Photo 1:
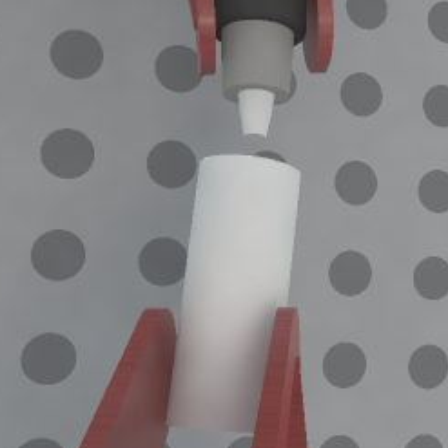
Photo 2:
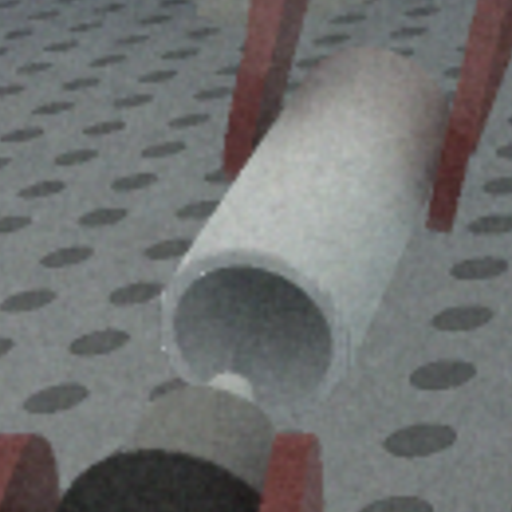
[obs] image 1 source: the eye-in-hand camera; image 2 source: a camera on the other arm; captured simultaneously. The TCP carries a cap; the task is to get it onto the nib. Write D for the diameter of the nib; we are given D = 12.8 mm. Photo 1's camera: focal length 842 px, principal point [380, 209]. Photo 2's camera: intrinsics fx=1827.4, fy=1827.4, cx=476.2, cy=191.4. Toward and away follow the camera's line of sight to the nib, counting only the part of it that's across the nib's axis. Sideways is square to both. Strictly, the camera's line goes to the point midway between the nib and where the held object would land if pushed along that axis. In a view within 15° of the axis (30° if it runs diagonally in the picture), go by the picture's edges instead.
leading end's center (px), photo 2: [252, 337]
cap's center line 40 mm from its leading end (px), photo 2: [366, 133]
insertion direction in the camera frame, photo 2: [-0.10, 0.47, -0.88]
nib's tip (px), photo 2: [230, 392]
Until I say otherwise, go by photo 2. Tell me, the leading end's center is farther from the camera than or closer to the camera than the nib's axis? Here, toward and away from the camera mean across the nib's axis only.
closer
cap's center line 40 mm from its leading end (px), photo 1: [222, 409]
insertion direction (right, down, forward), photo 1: [0.00, -0.98, 0.21]
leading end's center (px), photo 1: [250, 168]
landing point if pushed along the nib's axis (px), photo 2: [237, 377]
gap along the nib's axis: 6 mm
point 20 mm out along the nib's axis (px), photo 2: [279, 268]
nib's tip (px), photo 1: [255, 136]
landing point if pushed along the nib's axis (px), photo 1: [251, 134]
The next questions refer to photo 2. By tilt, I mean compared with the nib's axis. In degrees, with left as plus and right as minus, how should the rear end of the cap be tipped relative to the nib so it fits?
+5°
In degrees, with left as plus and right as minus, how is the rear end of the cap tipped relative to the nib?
-5°
